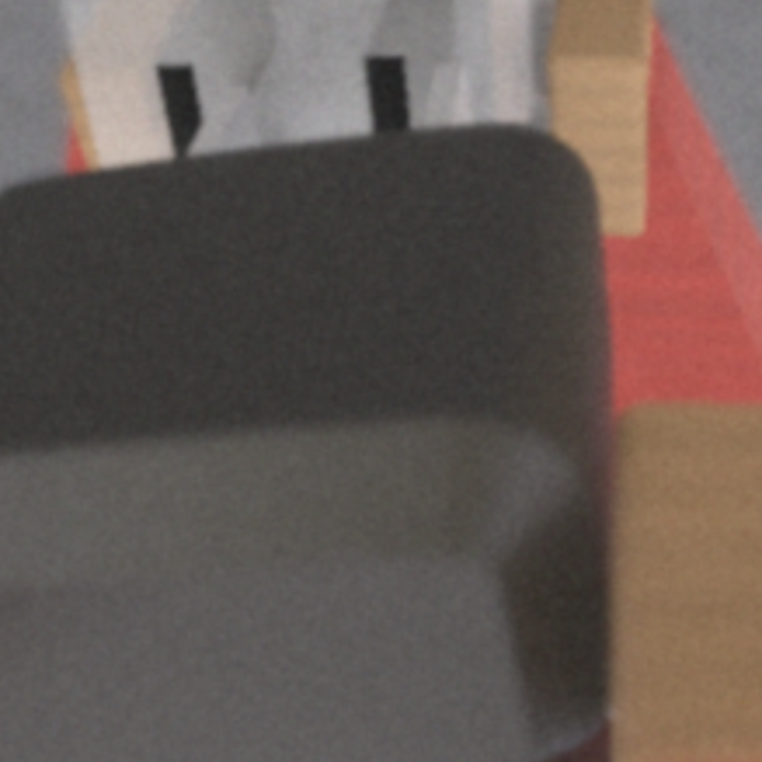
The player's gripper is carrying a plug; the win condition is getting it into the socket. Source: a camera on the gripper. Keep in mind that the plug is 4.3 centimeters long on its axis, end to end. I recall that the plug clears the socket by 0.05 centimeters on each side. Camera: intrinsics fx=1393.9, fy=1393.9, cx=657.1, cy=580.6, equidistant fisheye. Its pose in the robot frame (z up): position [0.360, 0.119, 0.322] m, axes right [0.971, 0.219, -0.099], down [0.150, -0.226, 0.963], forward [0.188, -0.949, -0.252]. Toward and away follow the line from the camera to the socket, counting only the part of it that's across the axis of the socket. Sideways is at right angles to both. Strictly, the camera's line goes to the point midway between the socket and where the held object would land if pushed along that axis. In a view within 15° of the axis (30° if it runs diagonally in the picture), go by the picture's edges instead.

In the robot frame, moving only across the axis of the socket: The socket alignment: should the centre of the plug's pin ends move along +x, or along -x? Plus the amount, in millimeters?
-x, 4.1 mm

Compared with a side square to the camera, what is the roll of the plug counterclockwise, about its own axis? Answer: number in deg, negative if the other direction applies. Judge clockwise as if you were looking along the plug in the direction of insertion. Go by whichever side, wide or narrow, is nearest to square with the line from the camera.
27

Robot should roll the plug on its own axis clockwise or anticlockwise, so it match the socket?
clockwise

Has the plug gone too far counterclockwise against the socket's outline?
Yes

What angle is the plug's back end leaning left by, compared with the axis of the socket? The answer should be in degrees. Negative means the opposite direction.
-1

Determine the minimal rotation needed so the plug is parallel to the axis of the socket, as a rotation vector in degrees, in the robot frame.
[4, -2, 1]

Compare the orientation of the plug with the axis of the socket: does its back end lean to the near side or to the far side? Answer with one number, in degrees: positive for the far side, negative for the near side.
-4

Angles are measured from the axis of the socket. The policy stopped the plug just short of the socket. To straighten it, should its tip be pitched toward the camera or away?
Its tip should be pitched toward the camera.

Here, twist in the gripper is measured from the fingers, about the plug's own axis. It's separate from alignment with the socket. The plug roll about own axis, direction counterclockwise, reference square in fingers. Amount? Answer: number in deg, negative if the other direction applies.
5

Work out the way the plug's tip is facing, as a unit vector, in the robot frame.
[0.00, -0.51, -0.86]
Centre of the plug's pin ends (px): (351, 119)
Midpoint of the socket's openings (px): (284, 112)
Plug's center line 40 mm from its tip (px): (192, 632)
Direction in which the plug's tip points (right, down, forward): [-0.03, -0.71, 0.70]
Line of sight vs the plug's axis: 28°

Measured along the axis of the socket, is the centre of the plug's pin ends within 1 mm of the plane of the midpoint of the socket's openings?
Yes
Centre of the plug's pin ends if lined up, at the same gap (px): (281, 118)
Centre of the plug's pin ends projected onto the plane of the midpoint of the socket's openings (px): (353, 113)
